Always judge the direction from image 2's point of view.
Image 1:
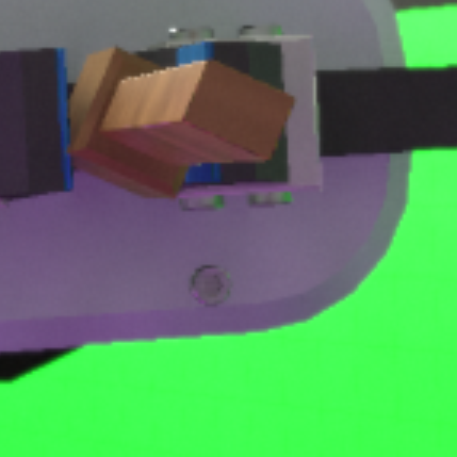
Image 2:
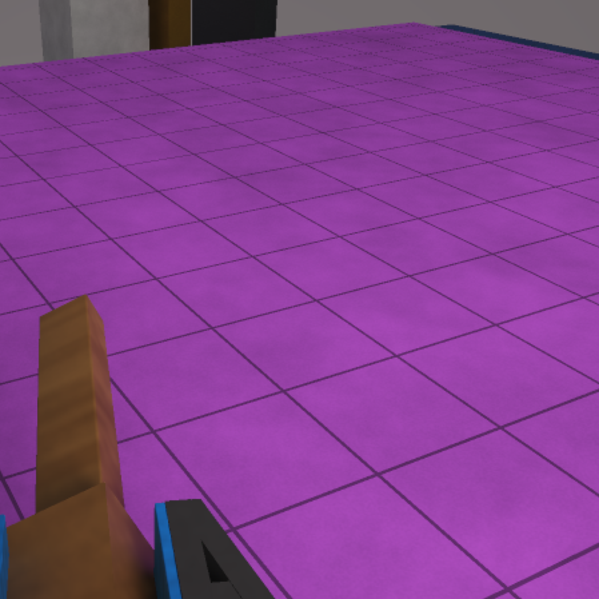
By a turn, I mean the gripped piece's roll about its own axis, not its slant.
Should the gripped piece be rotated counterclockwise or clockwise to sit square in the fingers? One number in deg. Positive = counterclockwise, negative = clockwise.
-27
